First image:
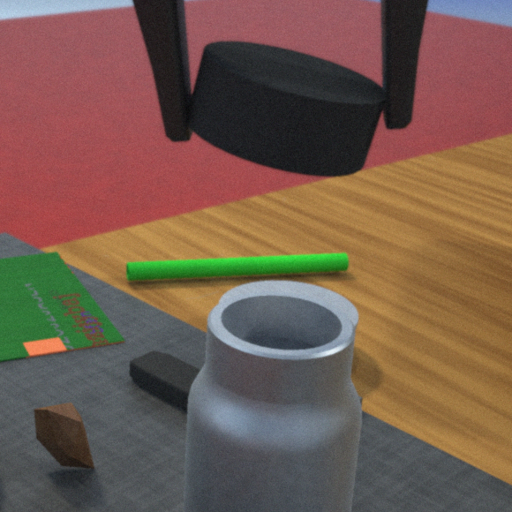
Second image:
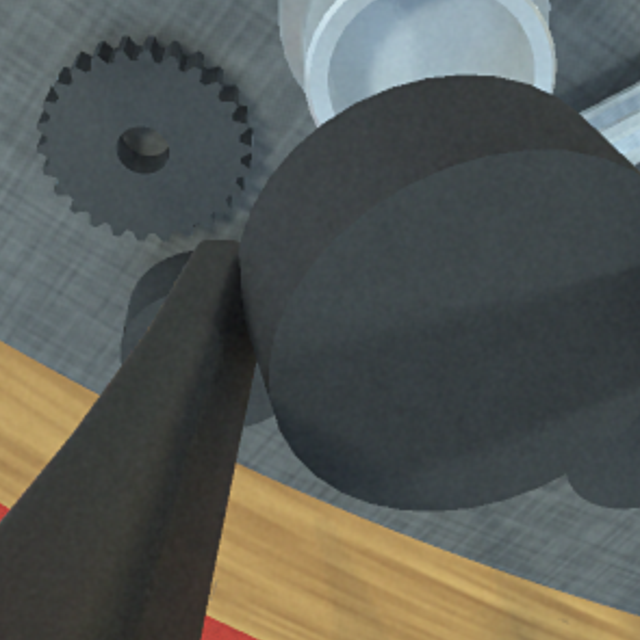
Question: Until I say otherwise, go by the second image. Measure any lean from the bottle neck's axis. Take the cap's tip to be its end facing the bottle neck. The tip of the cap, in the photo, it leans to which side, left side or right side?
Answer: left
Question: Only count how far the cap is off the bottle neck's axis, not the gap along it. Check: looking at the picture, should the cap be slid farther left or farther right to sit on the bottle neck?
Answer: Farther right
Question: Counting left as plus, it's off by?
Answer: 4.2 mm
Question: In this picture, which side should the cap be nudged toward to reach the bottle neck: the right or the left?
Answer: It should be nudged toward the right.
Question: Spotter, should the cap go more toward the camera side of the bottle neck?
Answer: No
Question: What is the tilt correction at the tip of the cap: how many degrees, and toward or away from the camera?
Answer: 2.4° away from the camera
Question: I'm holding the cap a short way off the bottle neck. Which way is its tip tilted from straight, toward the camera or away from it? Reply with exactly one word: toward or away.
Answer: toward
